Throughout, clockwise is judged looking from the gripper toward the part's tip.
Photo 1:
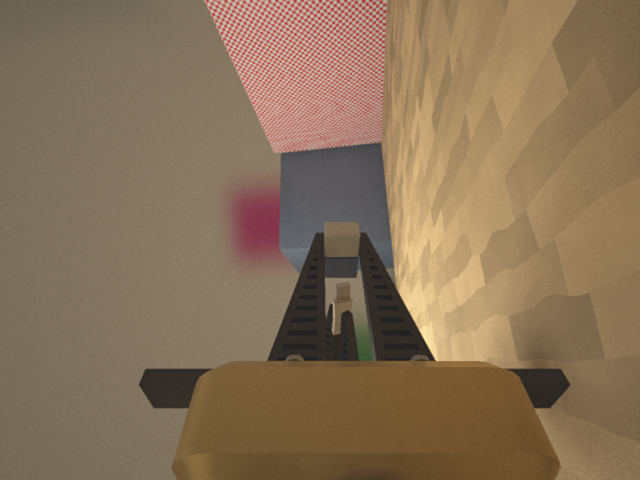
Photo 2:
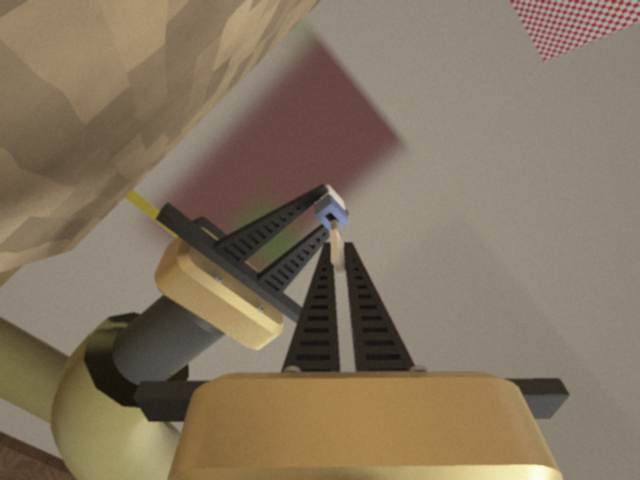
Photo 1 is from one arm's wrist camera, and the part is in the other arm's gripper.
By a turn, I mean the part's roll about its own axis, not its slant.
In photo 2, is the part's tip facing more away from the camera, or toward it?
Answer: away

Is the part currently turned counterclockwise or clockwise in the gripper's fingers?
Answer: counterclockwise

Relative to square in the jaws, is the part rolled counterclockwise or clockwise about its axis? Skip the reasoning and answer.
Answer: counterclockwise
